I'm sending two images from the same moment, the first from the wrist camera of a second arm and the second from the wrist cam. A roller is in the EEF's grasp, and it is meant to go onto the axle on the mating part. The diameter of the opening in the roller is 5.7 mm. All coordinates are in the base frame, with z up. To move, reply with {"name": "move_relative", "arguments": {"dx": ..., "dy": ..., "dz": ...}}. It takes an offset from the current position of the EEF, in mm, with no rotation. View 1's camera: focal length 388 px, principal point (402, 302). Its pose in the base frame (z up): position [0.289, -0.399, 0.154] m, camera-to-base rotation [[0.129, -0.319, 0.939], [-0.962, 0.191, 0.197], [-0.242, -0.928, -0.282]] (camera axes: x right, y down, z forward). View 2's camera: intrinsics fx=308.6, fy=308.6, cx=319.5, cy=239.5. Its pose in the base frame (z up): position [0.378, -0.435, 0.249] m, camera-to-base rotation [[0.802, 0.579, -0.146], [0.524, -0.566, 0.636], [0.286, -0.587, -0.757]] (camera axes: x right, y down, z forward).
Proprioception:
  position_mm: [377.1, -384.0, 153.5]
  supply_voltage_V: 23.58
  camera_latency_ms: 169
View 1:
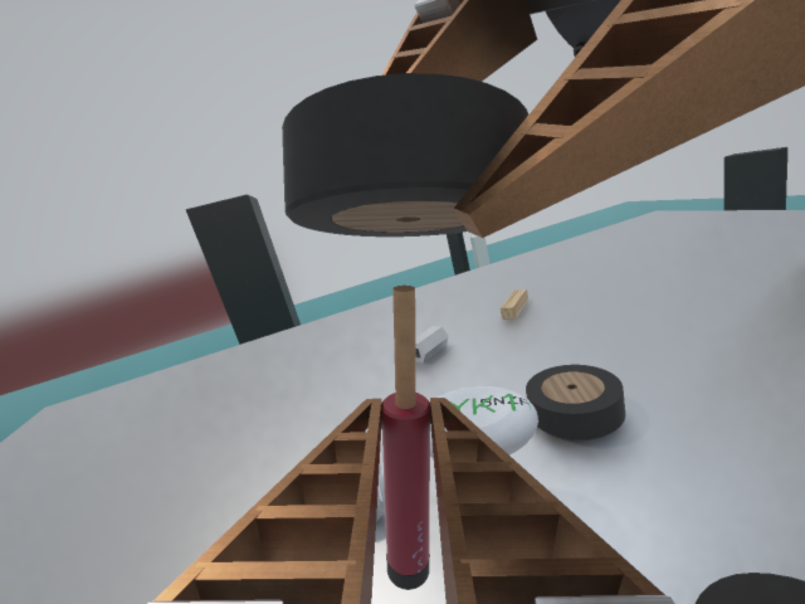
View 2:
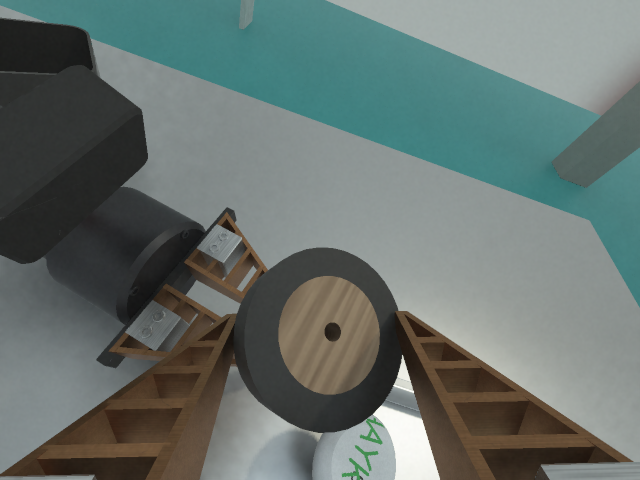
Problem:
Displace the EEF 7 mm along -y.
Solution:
{"name": "move_relative", "arguments": {"dx": 0.0, "dy": -7.0, "dz": 0.0}}
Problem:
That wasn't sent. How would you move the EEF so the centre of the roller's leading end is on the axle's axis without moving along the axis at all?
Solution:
{"name": "move_relative", "arguments": {"dx": -0.9, "dy": 1.0, "dz": 0.2}}
